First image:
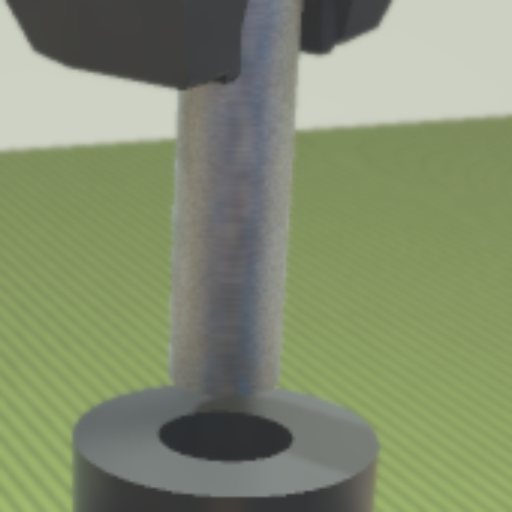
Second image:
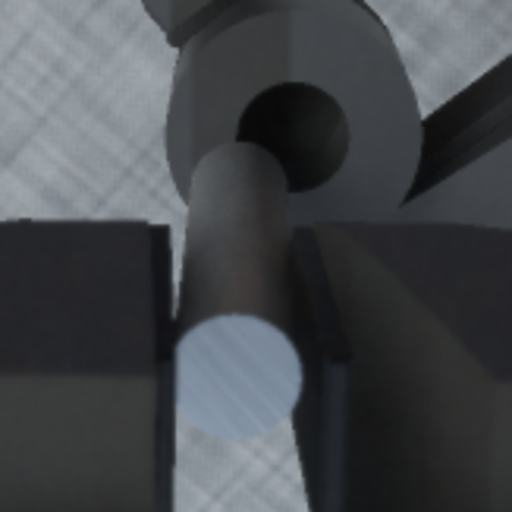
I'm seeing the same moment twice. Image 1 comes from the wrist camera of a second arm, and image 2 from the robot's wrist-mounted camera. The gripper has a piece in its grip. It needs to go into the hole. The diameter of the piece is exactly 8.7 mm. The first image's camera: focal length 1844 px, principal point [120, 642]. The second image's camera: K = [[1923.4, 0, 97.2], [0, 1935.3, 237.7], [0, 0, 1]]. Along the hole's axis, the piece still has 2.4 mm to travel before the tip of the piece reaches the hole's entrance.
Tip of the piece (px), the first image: [223, 377]
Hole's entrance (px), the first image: [225, 435]
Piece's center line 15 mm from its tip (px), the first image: [232, 186]
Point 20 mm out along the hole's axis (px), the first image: [237, 173]
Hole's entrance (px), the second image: [292, 137]
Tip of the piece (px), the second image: [238, 188]
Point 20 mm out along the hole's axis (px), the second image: [299, 194]
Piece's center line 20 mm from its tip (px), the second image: [237, 252]
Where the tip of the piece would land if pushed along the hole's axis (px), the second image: [238, 182]
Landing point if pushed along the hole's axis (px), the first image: [222, 405]
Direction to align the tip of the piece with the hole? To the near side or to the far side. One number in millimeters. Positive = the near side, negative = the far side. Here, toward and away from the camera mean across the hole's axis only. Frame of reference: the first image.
+6
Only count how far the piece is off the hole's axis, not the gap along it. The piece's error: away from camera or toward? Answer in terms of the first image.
Away from the camera.
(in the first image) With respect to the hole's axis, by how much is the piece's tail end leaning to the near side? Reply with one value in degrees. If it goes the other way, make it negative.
0
